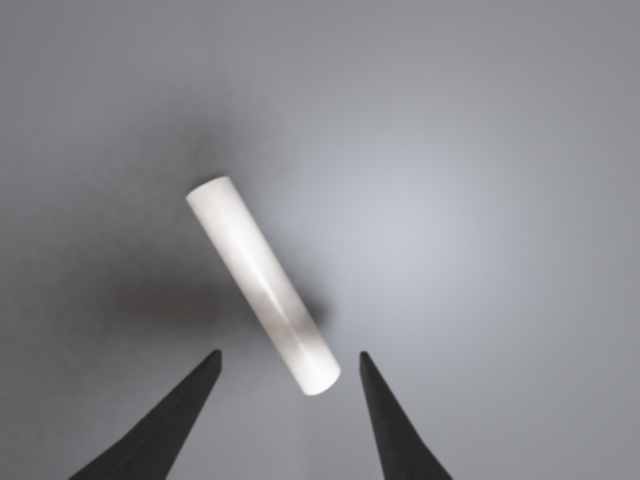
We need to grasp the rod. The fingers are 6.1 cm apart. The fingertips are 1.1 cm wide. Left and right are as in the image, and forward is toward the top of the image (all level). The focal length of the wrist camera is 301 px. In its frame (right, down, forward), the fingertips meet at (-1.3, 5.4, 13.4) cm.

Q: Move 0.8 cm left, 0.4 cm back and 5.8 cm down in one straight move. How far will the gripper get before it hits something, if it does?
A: About 5.4 cm

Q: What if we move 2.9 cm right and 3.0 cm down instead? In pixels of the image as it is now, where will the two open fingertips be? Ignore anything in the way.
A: (292, 331) and (404, 333)

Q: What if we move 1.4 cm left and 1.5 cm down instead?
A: (204, 344) and (327, 345)

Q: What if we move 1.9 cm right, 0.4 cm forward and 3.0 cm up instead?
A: (248, 392) and (426, 394)

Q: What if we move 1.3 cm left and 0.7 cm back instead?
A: (193, 375) and (330, 376)
